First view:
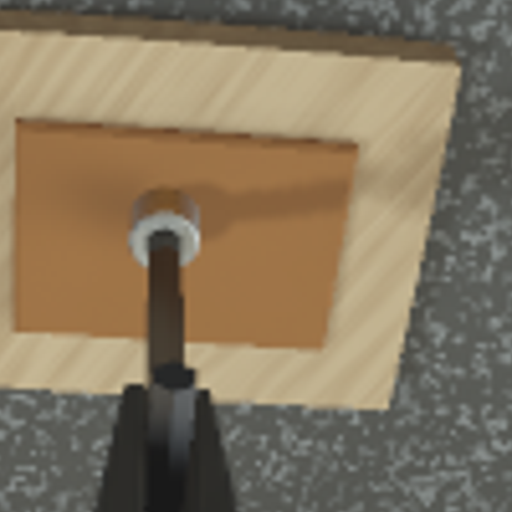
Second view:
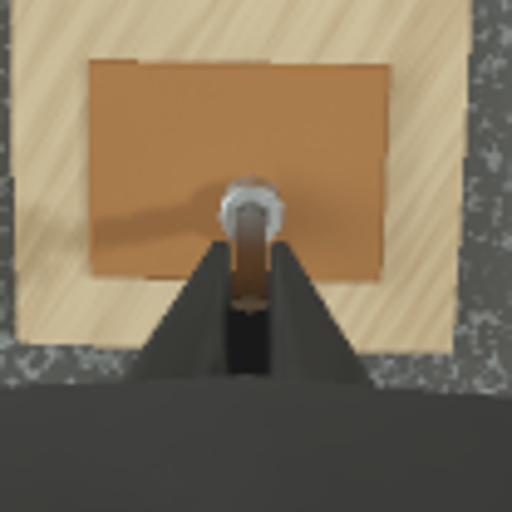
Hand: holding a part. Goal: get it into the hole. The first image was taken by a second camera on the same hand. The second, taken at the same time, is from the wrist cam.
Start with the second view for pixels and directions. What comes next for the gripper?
It's lined up and straight, so push it straight in.
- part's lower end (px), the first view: (165, 259)
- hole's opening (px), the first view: (164, 244)
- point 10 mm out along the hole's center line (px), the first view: (163, 288)
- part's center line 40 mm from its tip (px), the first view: (163, 472)
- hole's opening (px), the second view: (251, 217)
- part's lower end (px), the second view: (250, 224)
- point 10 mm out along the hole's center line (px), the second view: (251, 235)
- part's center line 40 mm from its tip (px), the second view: (249, 317)
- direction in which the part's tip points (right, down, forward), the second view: [0.00, -0.16, 0.99]
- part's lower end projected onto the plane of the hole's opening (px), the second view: (250, 217)
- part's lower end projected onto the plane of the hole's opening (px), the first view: (165, 244)
